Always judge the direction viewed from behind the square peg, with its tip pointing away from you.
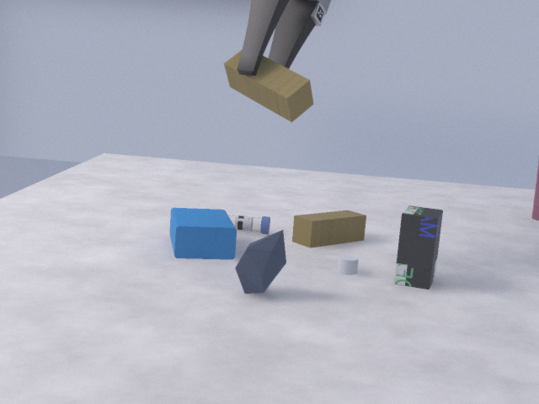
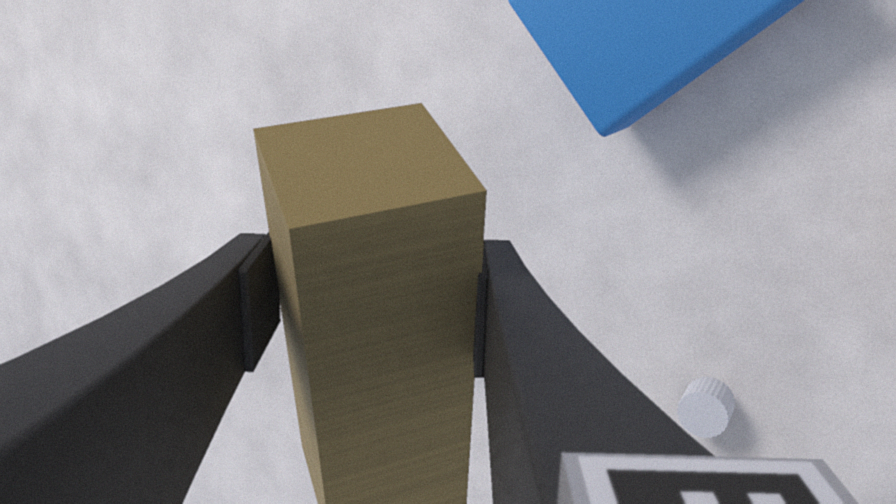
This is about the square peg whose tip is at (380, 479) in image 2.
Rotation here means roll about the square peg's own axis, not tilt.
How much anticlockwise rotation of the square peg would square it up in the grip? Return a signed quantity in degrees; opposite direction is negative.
-21
